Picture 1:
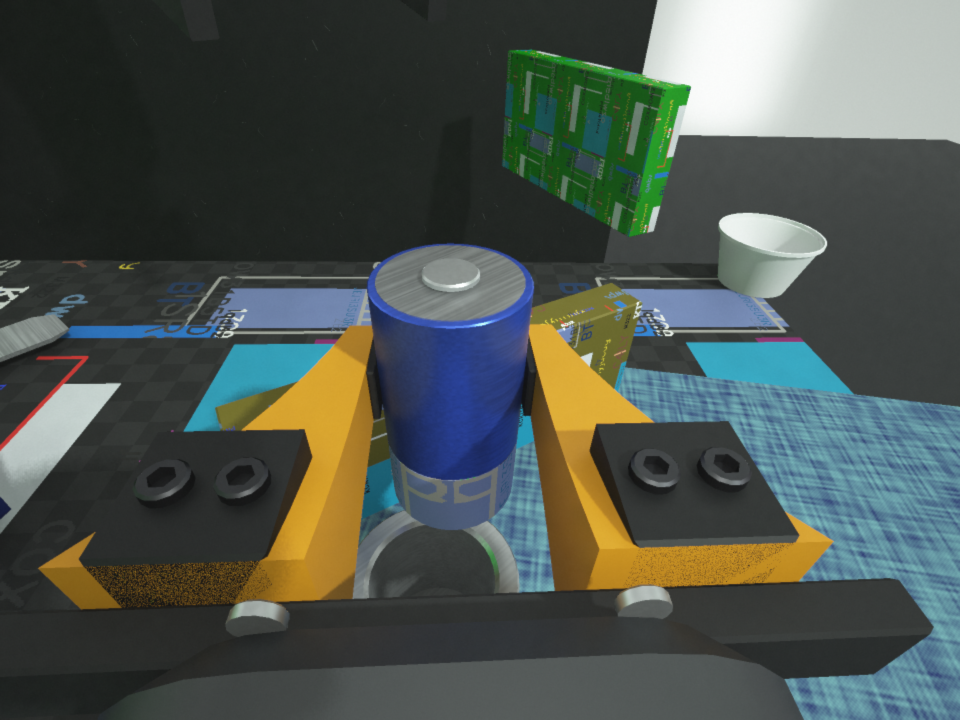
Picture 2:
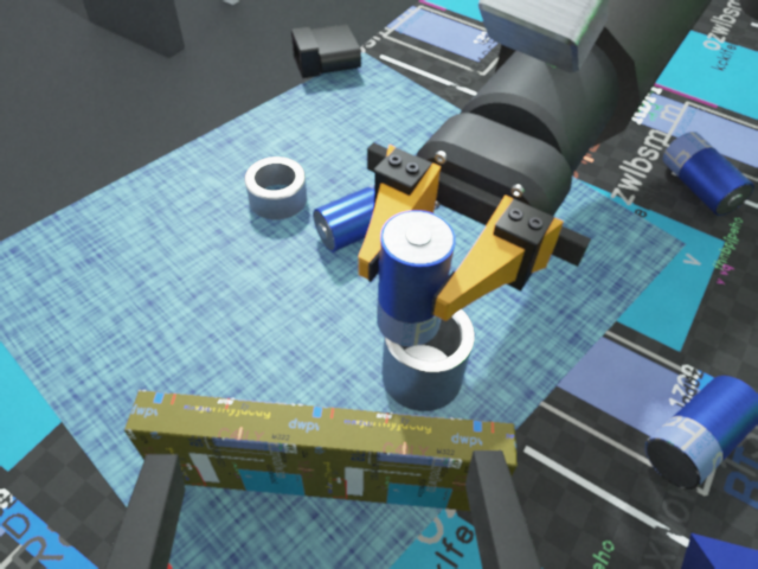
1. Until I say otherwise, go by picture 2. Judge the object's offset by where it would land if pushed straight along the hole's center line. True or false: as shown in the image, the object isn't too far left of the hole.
False
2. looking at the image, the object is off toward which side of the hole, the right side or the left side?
the left side
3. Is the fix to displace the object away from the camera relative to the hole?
Yes
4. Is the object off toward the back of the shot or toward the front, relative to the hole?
Toward the front
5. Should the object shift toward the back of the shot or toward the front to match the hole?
Toward the back
